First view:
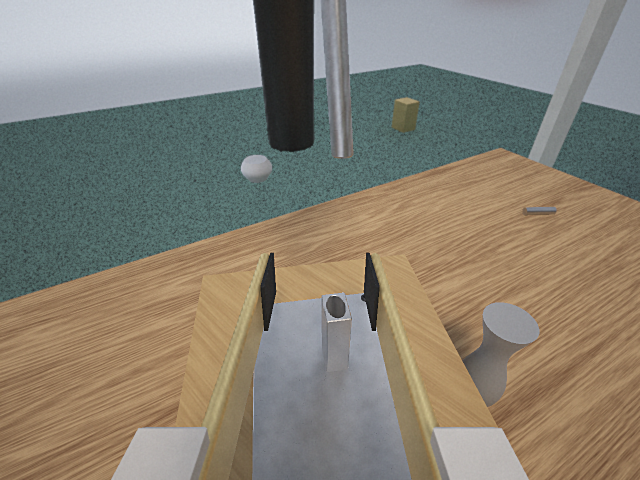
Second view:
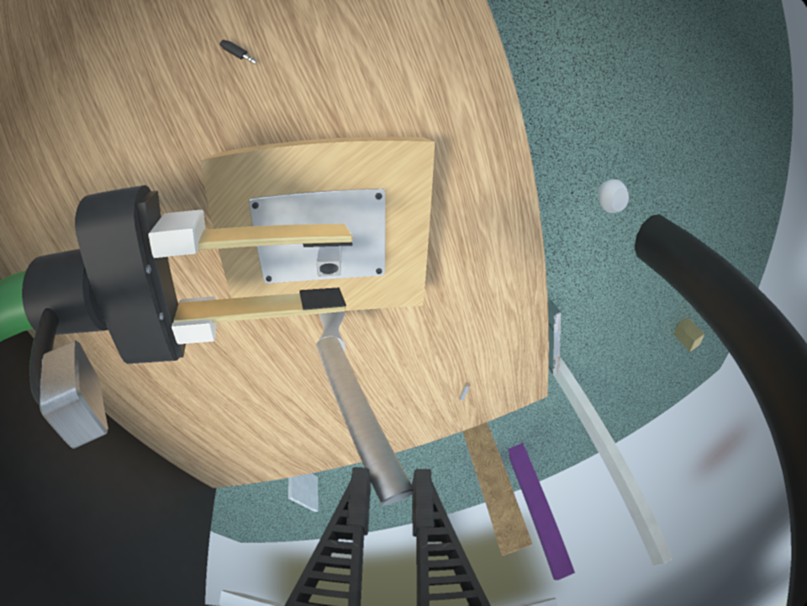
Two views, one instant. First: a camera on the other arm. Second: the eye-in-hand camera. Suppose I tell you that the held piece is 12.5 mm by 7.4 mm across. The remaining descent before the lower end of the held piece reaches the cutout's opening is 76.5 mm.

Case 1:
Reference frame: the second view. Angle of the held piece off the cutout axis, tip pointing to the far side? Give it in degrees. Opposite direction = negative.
+5
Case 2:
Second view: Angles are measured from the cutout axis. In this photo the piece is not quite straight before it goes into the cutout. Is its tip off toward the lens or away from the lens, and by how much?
Away from the lens, 5°
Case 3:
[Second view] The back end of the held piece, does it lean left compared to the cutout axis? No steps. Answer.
no
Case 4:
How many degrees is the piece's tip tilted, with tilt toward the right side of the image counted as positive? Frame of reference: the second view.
-15°
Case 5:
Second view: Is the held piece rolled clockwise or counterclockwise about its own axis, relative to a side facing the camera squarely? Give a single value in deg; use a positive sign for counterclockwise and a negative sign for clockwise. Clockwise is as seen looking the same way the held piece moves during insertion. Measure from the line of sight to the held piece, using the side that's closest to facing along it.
-10
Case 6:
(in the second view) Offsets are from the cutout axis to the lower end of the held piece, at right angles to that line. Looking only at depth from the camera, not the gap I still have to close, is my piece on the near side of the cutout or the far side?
It's on the far side.
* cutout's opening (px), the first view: [336, 306]
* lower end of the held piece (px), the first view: [342, 156]
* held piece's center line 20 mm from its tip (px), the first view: [338, 93]
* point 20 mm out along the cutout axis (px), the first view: [336, 276]
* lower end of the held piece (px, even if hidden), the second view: [327, 342]
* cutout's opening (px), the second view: [328, 269]
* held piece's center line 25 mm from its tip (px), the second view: [340, 374]
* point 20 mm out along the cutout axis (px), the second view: [327, 283]
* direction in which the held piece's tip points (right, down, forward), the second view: [-0.41, -0.50, 0.76]
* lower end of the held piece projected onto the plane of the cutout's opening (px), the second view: [331, 270]
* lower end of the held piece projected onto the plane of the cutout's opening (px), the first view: [337, 303]
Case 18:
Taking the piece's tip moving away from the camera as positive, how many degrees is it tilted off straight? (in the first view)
-15°
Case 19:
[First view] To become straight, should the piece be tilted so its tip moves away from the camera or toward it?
It should be tilted so its tip moves away from the camera.
